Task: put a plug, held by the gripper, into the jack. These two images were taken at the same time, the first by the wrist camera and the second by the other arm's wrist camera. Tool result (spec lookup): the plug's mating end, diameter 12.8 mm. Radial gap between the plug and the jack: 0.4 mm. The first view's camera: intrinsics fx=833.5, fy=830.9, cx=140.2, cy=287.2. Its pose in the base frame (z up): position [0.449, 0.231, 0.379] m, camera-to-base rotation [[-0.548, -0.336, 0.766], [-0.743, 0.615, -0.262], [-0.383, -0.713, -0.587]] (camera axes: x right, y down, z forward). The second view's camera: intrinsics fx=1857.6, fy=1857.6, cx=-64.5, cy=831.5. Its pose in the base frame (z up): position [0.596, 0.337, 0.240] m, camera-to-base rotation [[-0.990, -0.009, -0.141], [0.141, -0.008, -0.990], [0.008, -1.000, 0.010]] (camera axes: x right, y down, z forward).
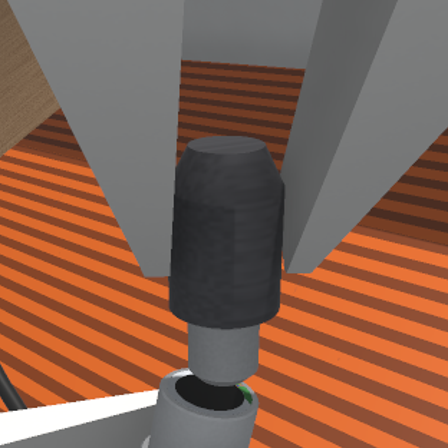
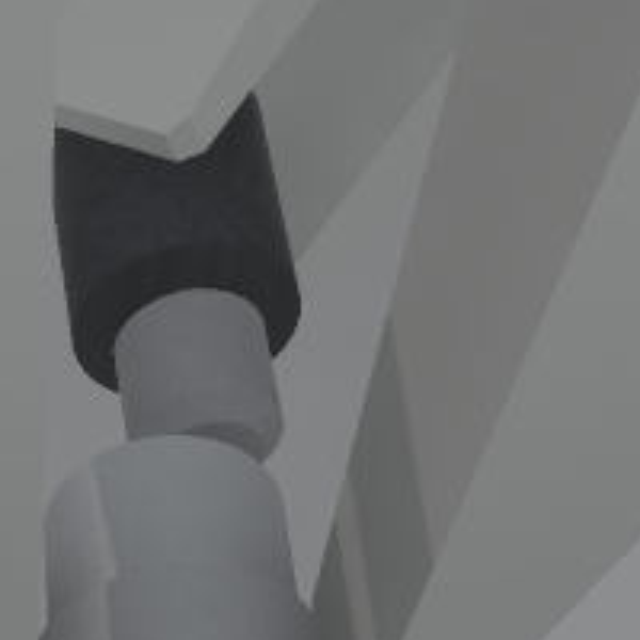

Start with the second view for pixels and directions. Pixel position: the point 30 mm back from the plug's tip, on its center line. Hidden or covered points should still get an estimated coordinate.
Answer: [161, 187]
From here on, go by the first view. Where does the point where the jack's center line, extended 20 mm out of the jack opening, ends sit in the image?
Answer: [229, 297]
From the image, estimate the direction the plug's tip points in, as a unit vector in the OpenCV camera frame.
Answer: [0.02, 0.92, 0.39]
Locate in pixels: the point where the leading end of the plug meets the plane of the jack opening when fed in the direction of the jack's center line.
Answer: [216, 403]
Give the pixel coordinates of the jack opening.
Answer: [209, 391]
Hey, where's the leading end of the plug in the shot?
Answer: [222, 374]
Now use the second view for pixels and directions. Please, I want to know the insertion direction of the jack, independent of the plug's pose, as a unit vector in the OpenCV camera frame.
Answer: [0.00, 0.81, -0.58]
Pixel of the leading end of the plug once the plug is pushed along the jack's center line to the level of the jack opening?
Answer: [216, 513]
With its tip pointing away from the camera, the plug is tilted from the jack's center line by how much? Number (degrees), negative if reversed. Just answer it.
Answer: 10
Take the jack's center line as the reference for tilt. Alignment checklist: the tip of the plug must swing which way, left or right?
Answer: left
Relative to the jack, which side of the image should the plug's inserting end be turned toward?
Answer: Left
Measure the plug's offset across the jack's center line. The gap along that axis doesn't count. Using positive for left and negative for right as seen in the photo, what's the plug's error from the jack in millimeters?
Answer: -4.3 mm
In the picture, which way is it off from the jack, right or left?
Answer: right
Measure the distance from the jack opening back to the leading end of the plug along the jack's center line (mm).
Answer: 6.4 mm
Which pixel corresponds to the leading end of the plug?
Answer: [209, 457]
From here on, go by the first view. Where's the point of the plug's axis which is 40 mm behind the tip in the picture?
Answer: [226, 161]
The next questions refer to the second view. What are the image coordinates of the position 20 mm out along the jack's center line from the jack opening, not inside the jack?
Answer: [146, 357]
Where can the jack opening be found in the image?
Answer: [162, 522]
